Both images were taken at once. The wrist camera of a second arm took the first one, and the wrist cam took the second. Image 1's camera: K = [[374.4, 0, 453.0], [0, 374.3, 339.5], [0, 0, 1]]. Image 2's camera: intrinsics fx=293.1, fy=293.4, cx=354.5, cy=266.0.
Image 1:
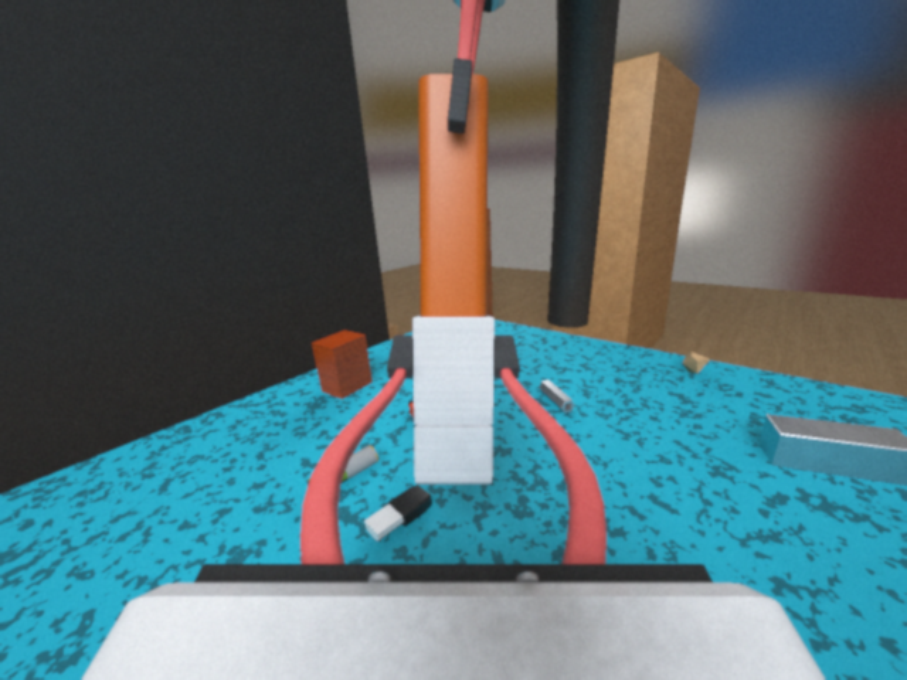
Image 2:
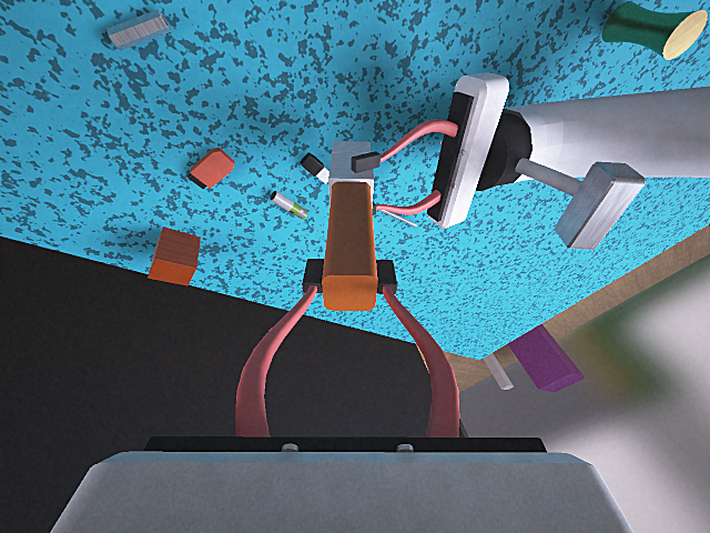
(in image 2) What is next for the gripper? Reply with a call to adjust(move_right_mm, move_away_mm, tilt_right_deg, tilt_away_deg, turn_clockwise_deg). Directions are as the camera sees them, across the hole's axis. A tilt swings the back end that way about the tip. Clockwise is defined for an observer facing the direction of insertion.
adjust(0.0, 0.0, 0, 0, 0)
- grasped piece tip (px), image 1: [453, 316]
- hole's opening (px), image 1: [453, 316]
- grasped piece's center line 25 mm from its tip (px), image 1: [453, 264]
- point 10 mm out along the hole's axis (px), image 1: [453, 295]
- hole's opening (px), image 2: [351, 199]
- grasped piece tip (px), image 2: [351, 199]
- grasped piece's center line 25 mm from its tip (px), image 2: [350, 216]
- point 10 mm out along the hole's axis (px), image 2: [350, 205]
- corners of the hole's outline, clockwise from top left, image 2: [331, 181], [371, 182], [368, 215], [332, 214]
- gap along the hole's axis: 0.2 mm
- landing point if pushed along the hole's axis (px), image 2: [351, 199]
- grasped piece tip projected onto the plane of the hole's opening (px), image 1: [453, 316]
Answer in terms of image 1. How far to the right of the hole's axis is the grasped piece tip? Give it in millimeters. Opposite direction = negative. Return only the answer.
0.0
